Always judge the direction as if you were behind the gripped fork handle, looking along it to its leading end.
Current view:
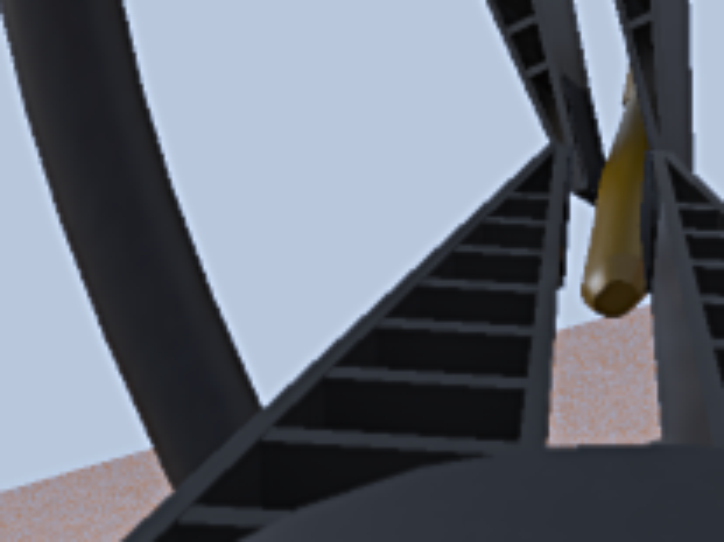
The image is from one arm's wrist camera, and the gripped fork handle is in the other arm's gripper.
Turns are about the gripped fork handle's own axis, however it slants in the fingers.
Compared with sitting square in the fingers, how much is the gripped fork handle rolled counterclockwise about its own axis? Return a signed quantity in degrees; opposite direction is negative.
-26
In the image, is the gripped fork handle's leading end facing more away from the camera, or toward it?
toward
